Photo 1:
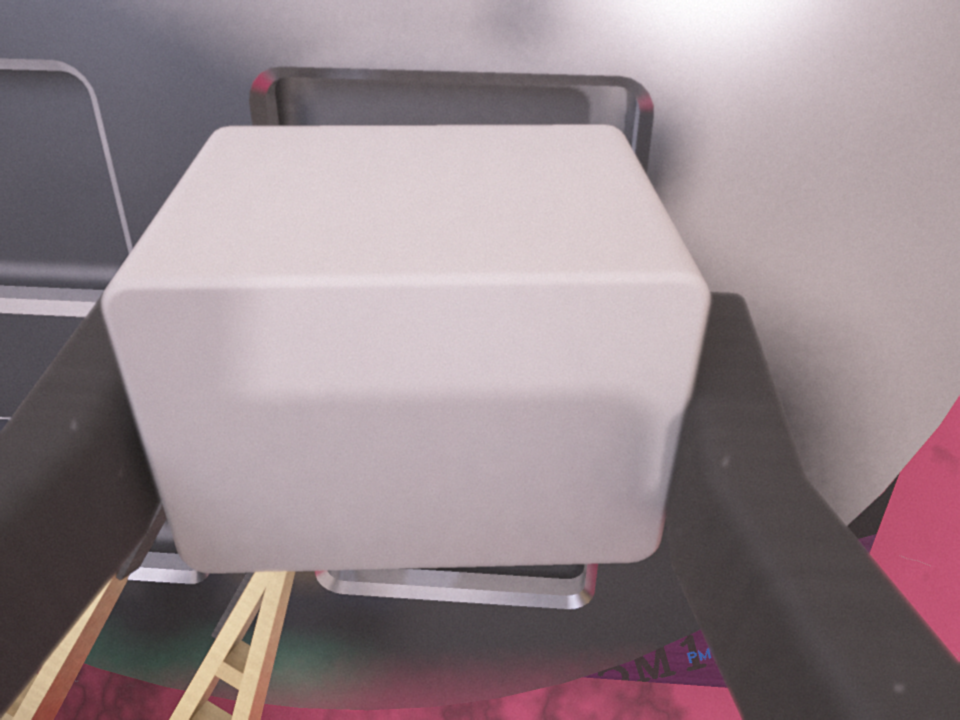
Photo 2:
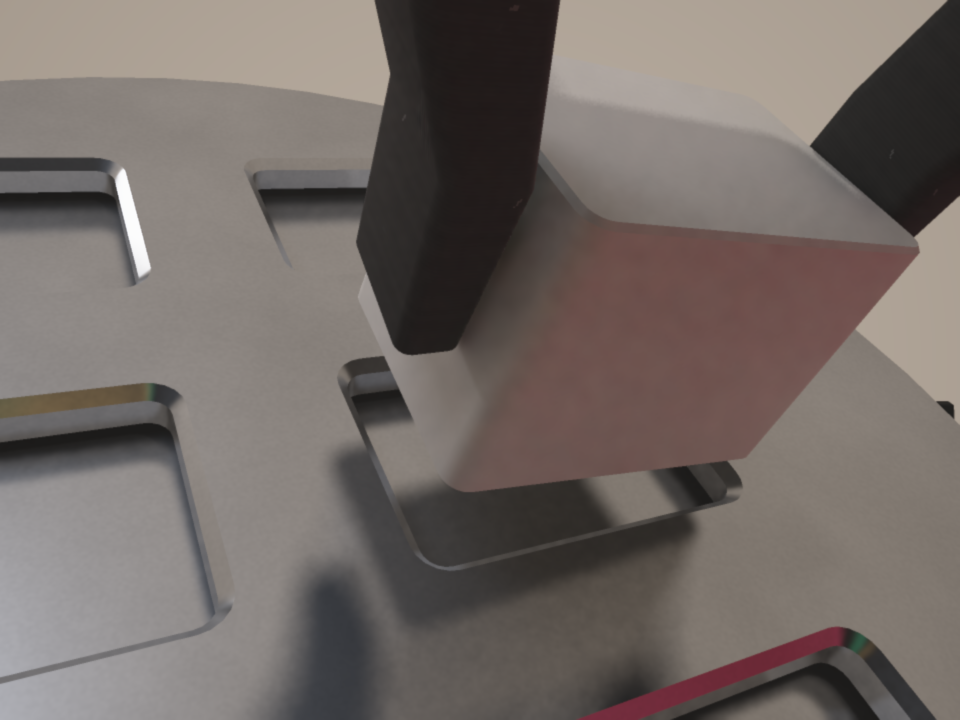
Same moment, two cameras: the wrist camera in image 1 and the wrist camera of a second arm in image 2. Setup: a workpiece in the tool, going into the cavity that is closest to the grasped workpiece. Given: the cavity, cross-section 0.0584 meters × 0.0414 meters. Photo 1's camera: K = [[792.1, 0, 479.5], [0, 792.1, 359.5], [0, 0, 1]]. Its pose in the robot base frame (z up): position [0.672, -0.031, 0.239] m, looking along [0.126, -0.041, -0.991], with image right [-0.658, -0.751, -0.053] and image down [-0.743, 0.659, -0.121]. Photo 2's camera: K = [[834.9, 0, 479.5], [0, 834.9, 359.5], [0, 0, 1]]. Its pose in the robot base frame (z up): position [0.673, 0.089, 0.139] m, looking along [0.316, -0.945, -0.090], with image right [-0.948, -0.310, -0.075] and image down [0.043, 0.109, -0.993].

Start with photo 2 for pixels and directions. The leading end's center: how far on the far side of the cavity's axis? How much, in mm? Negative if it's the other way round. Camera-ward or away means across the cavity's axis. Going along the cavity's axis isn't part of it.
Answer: -2.7
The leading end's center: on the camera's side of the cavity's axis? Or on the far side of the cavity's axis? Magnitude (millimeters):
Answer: 2.7 mm to the camera's side
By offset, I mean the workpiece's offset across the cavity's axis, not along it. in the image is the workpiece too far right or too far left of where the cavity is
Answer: too far left
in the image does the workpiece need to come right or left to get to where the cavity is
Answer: right
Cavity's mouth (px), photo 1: [449, 214]
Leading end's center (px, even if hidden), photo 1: [423, 257]
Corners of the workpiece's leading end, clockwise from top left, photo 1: [211, 130], [623, 128], [596, 360], [255, 365]
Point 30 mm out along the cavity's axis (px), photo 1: [425, 298]
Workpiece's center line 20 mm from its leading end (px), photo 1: [421, 329]
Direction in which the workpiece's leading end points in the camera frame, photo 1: [-0.04, -0.58, 0.82]
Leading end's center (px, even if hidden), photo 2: [557, 376]
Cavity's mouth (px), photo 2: [542, 429]
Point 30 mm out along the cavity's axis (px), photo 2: [597, 290]
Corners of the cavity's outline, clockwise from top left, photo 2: [343, 368], [617, 336], [740, 489], [432, 563]
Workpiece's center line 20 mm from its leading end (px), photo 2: [613, 280]
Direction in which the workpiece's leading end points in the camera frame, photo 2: [-0.35, 0.71, 0.60]
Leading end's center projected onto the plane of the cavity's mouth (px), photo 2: [533, 437]
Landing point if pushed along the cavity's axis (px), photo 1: [435, 222]
